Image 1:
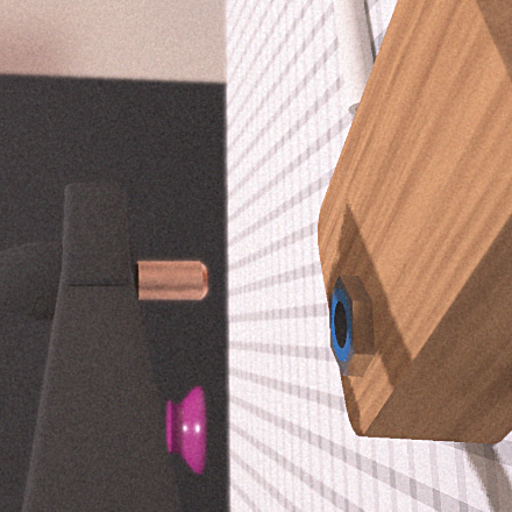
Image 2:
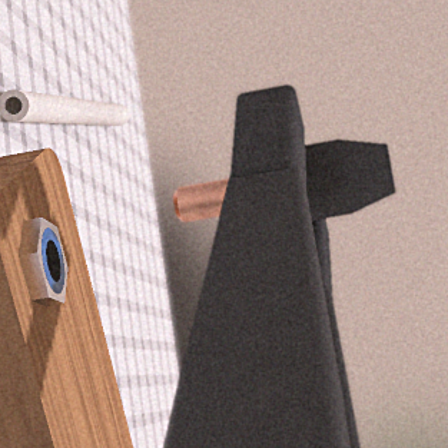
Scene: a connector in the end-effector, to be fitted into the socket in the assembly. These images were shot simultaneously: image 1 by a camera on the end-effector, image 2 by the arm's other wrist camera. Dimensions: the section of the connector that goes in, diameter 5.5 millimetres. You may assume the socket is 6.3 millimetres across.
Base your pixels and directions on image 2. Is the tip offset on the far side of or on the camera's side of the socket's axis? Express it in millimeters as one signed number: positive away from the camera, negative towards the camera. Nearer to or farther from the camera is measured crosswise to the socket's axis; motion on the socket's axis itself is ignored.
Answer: 6.5

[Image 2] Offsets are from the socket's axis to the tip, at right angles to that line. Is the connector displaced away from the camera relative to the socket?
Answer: Yes

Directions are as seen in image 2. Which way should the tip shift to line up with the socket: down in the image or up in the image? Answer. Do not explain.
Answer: Down

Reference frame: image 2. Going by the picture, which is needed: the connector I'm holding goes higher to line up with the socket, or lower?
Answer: lower

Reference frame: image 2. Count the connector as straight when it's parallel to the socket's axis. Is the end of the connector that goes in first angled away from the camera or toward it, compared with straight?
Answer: away

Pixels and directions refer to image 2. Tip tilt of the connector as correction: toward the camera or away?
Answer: As correction, the tip should be tilted 3° toward the camera.
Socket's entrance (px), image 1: x=340, y=324
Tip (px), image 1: x=205, y=280
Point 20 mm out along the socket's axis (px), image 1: x=197, y=317
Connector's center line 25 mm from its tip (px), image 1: x=38, y=280
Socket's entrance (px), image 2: x=53, y=260
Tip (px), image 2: x=176, y=205
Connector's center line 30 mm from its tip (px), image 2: x=373, y=171
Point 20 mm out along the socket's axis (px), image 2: x=187, y=236
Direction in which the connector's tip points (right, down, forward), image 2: [-0.98, 0.17, 0.11]
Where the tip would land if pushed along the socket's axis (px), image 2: x=60, y=226
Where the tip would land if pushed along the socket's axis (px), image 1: x=327, y=286

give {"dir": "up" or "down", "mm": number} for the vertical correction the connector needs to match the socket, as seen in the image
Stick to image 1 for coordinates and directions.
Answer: {"dir": "down", "mm": 5.2}
